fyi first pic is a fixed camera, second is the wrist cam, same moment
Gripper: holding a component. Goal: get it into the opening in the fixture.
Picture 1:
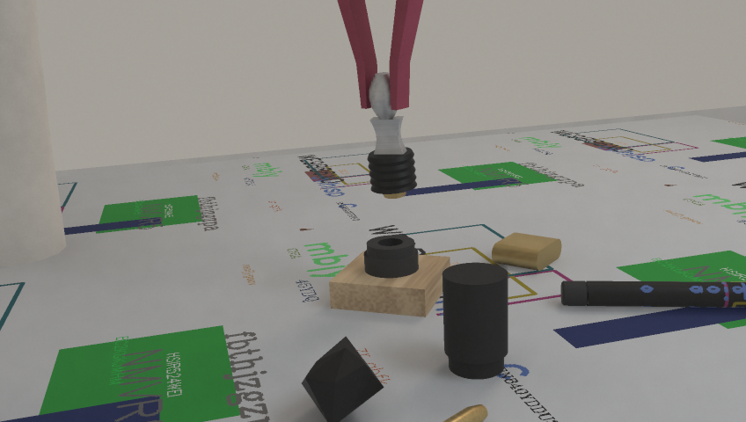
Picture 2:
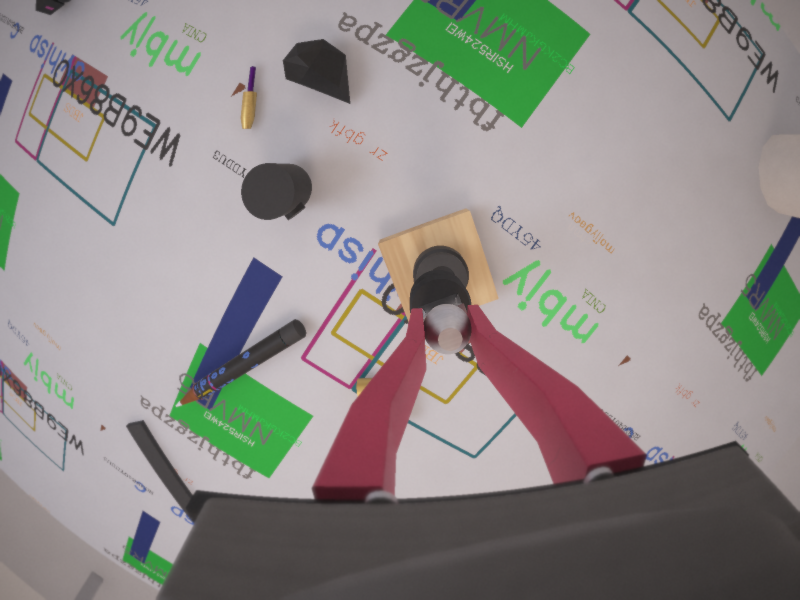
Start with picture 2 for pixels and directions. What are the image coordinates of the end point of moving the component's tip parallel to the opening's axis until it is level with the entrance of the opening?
(434,280)
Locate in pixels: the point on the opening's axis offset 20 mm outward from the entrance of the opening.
(444,289)
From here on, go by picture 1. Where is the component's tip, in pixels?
(394,195)
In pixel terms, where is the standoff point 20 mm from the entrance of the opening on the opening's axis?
(389,210)
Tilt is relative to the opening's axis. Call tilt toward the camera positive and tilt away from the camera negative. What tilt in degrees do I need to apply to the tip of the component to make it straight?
+4.8°
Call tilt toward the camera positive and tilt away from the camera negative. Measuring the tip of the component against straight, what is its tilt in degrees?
-4.8°
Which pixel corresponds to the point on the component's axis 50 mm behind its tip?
(386,113)
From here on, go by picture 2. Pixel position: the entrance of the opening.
(442,279)
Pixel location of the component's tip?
(437,295)
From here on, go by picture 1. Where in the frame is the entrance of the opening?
(390,242)
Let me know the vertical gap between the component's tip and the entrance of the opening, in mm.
30.3 mm
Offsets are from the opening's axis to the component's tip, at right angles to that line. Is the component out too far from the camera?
No
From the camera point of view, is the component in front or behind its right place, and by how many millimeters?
In front, 2.6 mm
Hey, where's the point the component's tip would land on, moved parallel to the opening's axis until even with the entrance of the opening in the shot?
(396,243)
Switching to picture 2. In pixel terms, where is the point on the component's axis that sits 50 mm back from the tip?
(444,321)
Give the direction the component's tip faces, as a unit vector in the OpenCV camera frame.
[0.01, -0.20, 0.98]
